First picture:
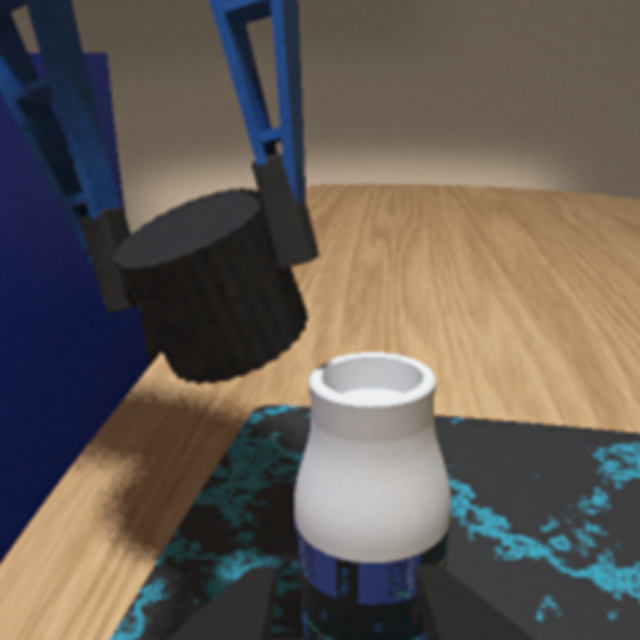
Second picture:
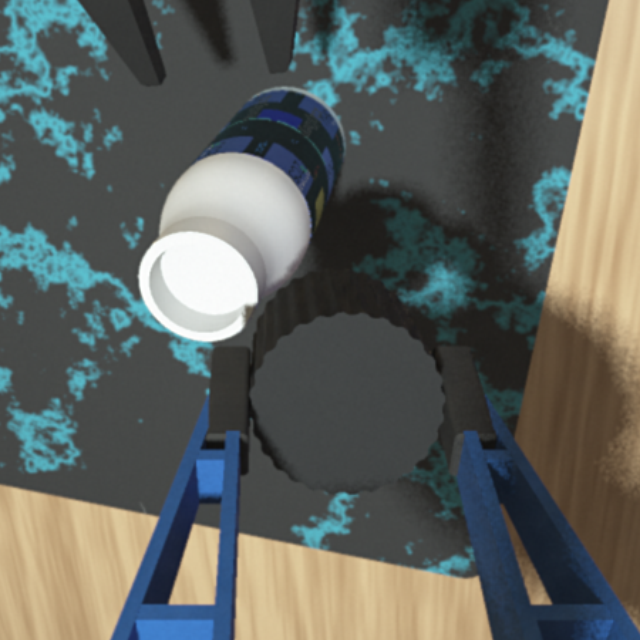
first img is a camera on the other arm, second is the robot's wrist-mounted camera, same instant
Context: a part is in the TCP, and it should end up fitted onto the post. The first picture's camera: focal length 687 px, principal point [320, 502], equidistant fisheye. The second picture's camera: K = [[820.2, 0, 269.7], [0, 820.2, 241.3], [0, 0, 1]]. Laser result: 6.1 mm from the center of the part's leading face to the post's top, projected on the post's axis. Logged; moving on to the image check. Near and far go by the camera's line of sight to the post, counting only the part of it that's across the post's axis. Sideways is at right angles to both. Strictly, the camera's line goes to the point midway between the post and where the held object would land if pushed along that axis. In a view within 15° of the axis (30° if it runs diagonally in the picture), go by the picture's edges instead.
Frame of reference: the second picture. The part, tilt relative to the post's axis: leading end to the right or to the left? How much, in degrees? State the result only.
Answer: 7° left
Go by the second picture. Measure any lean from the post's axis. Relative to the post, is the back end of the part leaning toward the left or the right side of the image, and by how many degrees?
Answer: Toward the right side, 7 degrees
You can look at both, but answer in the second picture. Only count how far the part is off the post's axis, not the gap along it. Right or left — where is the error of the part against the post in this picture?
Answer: Right
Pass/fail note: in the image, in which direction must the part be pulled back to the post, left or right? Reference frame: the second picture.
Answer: Left
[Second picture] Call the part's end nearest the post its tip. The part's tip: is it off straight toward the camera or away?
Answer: Away, by 17°.
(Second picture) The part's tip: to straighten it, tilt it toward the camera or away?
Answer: Toward, by 17°.
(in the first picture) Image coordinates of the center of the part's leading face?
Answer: [238, 337]
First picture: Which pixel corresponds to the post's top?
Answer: [372, 375]
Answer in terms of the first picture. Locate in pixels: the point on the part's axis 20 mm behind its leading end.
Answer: [207, 268]
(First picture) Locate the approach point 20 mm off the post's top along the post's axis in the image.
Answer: [371, 292]
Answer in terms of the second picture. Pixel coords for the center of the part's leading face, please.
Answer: [333, 346]
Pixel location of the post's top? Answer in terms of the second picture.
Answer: [196, 289]
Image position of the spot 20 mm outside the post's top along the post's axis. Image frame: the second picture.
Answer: [168, 334]
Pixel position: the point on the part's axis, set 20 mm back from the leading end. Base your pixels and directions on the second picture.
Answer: [341, 381]
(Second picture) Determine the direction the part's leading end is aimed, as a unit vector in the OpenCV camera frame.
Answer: [0.00, -0.22, 0.98]
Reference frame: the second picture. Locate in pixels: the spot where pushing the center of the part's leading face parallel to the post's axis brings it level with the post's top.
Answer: [338, 332]
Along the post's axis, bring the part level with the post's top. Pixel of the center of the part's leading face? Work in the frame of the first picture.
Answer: [240, 360]
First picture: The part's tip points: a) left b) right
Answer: b
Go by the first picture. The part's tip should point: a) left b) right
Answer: a
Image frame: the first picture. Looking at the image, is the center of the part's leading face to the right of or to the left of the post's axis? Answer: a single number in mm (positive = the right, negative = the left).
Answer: -31.1
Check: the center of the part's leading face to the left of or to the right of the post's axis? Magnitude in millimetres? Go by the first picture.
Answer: 31.1 mm left
